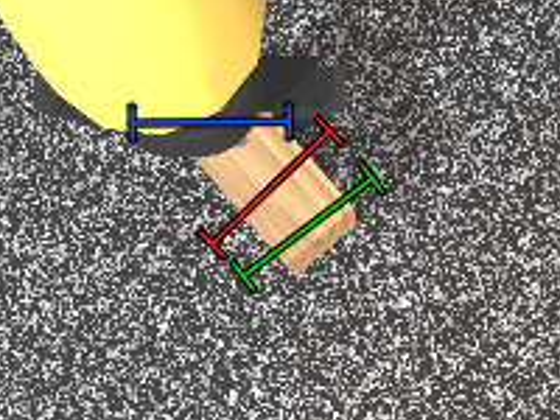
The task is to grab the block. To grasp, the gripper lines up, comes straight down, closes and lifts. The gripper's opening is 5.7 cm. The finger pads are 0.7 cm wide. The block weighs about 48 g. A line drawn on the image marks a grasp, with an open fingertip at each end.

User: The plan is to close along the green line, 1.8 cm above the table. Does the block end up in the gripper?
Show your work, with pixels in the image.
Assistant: Open fingertips: [243, 276] and [372, 178]
Way in: clear.
The fingers overlap it by 2.7 cm from their tips.
Width at the pads: 2.9 cm
Once gripped, the pads press on it head-on.
Weight: about 48 g
Center of mass: [267, 178], 2.2 cm horizontally from the middle of where it's gripped
The pads can hold that.
Answer: Yes
